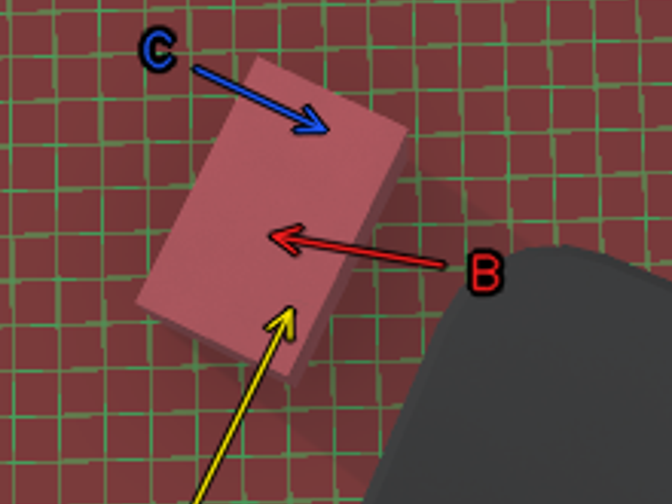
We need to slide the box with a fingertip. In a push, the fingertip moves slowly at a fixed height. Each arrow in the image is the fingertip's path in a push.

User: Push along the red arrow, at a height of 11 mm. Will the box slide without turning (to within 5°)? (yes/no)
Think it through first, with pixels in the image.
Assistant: The push goes from (442, 265) to (273, 236).
In the image, it goes mostly left.
The center of mass is at (277, 227). Projected to the push's height, it's at (279, 233).
The push's line passes through the center of mass.
Pushing left, through the center of mass, slides it with almost no turn.
Answer: yes
